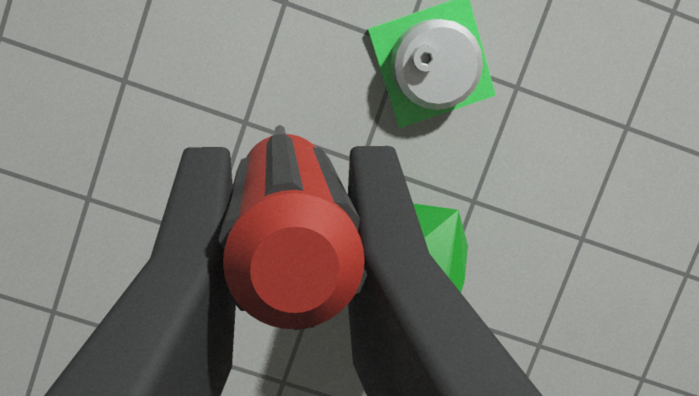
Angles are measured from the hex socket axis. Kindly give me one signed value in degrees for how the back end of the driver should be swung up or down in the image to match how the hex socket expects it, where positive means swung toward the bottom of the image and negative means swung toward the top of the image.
+2.5°
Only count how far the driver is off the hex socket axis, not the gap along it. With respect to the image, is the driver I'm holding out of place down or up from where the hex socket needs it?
down
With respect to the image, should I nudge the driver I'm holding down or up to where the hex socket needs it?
up
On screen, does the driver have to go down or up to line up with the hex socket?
Up
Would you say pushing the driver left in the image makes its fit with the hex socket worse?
Yes
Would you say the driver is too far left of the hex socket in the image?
Yes
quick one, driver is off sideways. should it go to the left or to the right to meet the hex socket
to the right
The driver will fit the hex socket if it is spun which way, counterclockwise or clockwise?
counterclockwise
